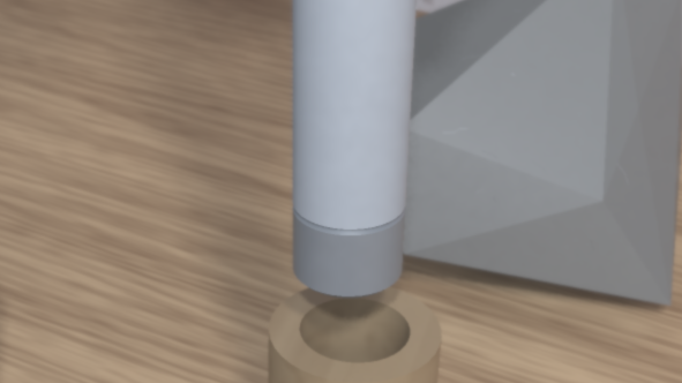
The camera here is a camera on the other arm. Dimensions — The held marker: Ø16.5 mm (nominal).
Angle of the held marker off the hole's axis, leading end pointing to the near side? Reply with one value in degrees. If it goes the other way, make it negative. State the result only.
1
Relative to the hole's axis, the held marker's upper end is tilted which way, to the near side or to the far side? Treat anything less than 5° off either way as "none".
none
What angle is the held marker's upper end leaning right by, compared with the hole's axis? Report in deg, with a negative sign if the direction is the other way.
-1
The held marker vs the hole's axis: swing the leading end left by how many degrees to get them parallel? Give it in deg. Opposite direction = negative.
1
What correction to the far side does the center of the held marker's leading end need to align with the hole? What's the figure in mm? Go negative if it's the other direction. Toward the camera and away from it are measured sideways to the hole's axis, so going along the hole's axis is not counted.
-1
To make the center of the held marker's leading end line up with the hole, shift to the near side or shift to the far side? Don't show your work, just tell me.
near side
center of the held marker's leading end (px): (346, 272)
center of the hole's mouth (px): (354, 329)
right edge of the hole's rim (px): (410, 331)
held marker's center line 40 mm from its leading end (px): (353, 22)
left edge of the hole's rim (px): (299, 326)
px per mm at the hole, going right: 6.5
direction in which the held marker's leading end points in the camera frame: [0.03, 0.83, 0.55]
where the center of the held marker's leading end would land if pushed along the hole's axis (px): (344, 325)
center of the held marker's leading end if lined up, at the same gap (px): (357, 276)
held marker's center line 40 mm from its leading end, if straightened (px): (357, 25)
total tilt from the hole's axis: 2°
